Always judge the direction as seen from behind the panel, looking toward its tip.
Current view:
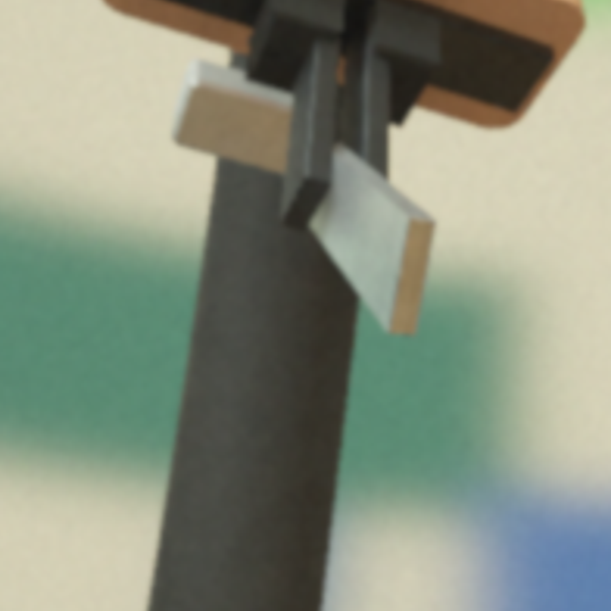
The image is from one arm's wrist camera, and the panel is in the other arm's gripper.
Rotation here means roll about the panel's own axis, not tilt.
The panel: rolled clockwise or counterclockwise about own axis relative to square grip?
Clockwise
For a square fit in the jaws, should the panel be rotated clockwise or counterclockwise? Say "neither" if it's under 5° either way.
Counterclockwise
